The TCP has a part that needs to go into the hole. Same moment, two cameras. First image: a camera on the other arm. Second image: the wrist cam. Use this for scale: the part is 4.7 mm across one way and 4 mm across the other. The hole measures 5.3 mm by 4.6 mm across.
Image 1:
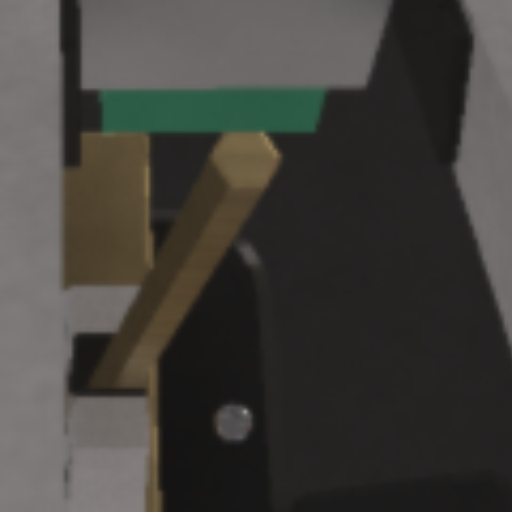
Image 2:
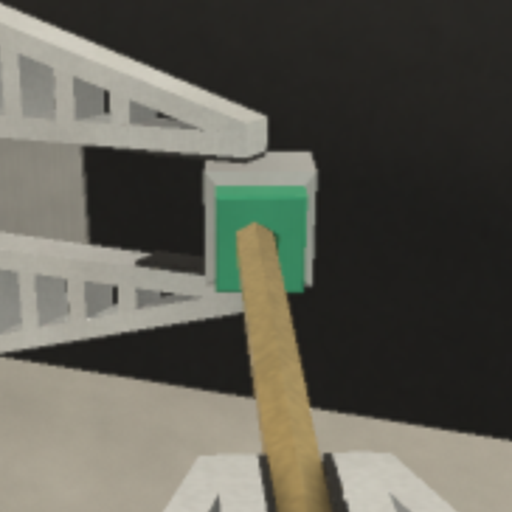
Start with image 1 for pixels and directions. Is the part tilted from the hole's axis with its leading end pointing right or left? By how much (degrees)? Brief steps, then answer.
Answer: Leading end at (246, 156)
50 mm back along its center line: (119, 374)
If it were straight, that would be at (196, 405)
The difference has a component of 80.9 px left
At about 11.21 px/mm, that's 80.9 / 11.21 = 7.2 mm
Its rear end leans asin(7.2 / 50) = 8° that way, so its leading end points right
Final answer: right, 8 degrees
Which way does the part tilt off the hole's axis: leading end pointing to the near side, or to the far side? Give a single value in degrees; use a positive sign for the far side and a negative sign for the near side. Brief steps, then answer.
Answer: Leading end at (246, 156)
50 mm back along its center line: (119, 374)
If it were straight, that would be at (196, 405)
The difference has a component of 13.8 px to the far side
At about 11.03 px/mm, that's 13.8 / 11.03 = 1.3 mm
Its rear end leans asin(1.3 / 50) = 1° that way, so its leading end points to the near side
Final answer: -1
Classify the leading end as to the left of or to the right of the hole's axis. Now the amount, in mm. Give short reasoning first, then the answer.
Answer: Leading end at (246, 156), hole at (202, 48)
Gap along the axis ≈ 12.2 mm
Pushed straight in, it lands at (265, 62)
Its miss has a component of 64.5 px right
Scale that way ≈ 17.21 px/mm
Offset = 64.5 / 17.21 = 3.7 mm
Final answer: right, 3.7 mm
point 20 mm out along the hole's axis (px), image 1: (182, 194)
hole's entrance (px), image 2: (260, 245)
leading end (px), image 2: (254, 241)
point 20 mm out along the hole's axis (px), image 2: (263, 292)
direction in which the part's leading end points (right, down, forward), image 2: [-0.03, -0.56, 0.83]
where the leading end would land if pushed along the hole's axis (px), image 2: (253, 216)
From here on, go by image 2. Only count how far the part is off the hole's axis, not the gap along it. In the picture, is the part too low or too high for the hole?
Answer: It's too high in the picture.
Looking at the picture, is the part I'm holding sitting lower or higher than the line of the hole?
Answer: higher
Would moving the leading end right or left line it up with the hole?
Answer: right
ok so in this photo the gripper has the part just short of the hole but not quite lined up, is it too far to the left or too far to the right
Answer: too far to the left
